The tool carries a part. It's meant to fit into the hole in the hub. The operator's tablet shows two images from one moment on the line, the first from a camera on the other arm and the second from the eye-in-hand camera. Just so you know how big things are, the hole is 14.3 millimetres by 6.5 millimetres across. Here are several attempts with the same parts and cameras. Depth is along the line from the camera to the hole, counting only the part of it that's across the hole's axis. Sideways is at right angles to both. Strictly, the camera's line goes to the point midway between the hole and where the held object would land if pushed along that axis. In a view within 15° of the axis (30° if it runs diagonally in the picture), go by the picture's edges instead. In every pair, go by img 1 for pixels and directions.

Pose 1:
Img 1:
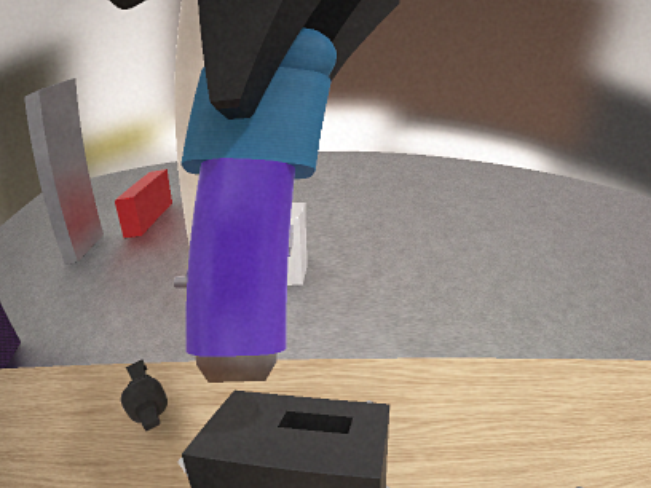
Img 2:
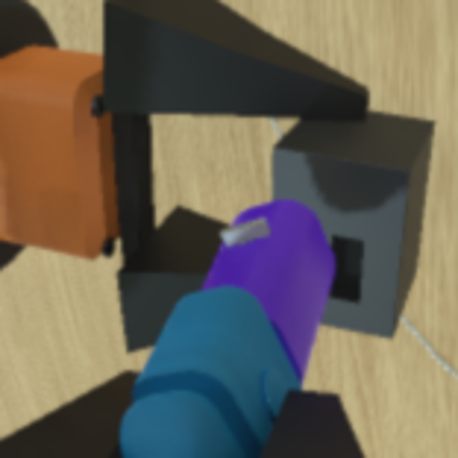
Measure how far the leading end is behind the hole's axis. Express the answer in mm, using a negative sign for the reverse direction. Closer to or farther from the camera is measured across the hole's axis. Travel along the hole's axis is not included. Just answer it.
-3

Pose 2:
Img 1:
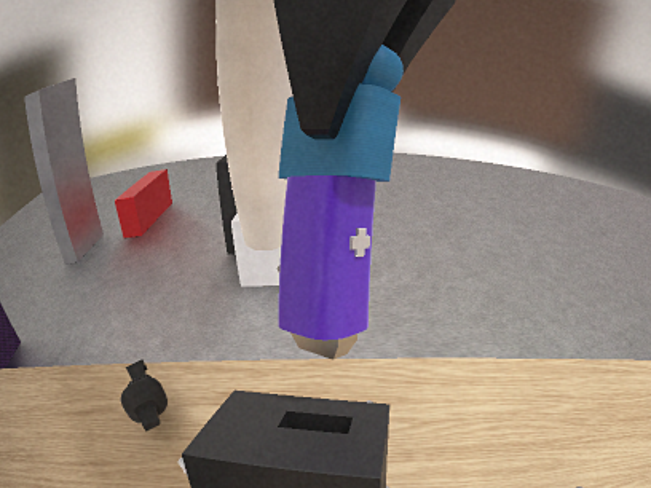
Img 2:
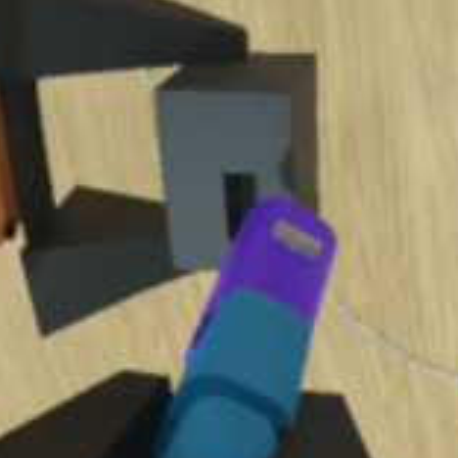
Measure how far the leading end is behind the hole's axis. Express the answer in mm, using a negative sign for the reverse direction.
11
